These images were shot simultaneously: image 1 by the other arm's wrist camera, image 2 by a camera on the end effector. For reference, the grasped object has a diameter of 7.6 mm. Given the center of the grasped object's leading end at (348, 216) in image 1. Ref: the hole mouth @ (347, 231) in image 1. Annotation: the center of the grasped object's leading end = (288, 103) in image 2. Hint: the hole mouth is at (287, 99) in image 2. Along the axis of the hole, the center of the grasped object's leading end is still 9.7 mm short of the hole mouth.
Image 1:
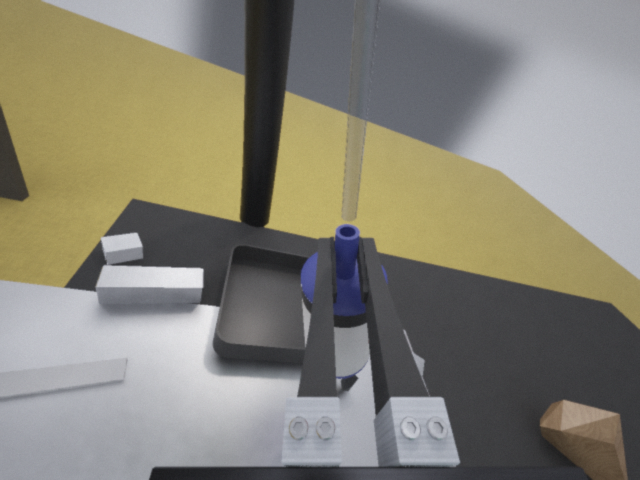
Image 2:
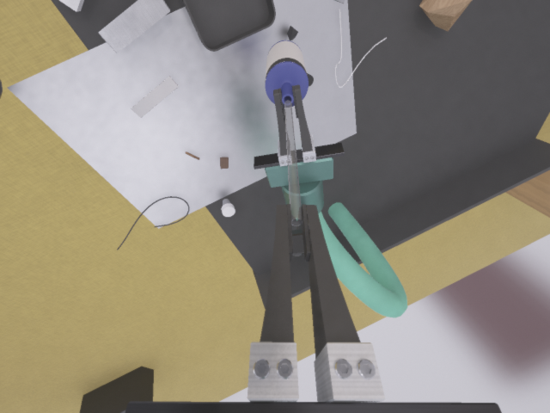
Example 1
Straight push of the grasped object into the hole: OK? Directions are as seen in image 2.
Yes. It's lined up and straight, so guide it straight in.
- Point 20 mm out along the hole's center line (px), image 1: (350, 199)
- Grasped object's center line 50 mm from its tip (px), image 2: (289, 128)
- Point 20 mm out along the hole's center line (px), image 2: (288, 108)
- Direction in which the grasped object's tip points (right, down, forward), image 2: [0.00, -0.75, 0.66]
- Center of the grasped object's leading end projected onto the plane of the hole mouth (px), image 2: (287, 99)
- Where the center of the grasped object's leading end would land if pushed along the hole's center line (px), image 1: (347, 231)
